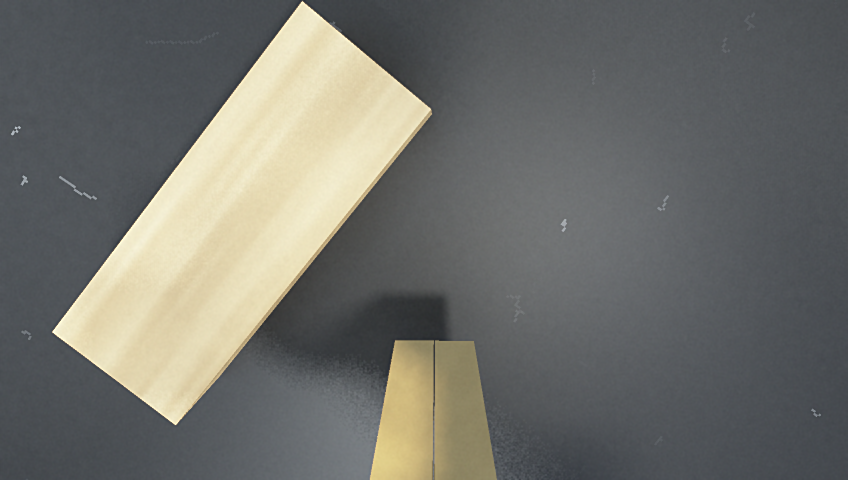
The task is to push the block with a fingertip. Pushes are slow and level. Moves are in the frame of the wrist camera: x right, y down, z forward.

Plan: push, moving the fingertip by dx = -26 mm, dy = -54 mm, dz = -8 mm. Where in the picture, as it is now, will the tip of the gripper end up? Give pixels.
(259, 8)

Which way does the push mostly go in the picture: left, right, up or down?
up

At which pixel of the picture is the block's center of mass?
(254, 215)

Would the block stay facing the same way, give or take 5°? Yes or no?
No

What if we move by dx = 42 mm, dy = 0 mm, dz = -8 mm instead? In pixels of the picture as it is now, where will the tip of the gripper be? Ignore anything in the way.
(721, 377)

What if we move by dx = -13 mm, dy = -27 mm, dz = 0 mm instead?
(352, 195)

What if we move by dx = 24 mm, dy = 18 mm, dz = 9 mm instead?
(570, 459)
